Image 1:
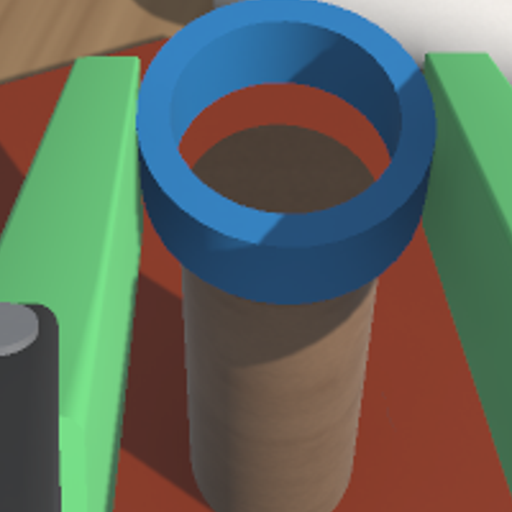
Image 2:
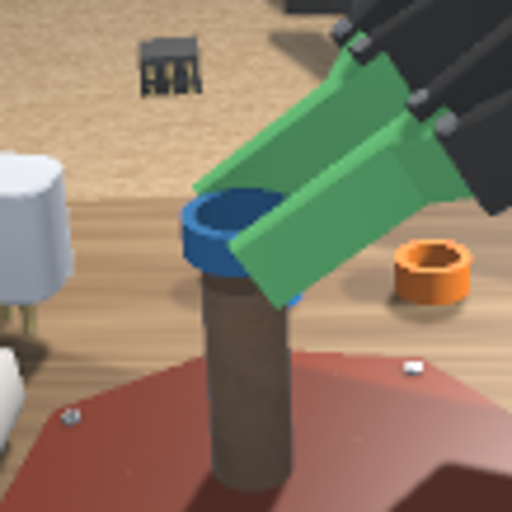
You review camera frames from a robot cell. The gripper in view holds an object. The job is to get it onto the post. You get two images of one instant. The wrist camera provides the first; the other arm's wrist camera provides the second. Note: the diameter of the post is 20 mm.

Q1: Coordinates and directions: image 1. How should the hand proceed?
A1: It's lined up and straight, so push it straight on.
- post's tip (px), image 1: (281, 210)
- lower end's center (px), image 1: (282, 172)
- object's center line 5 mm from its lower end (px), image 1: (284, 140)
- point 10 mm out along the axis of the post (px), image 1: (283, 150)
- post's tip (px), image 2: (243, 275)
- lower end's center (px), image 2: (242, 250)
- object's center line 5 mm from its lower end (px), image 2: (241, 230)
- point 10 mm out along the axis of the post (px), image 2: (242, 235)
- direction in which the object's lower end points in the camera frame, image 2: [0.04, 0.87, 0.50]
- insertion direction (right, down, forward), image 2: [0.04, 0.87, 0.50]
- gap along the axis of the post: 6.3 mm
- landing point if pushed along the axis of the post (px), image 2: (243, 275)
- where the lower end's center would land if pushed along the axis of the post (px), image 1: (281, 209)
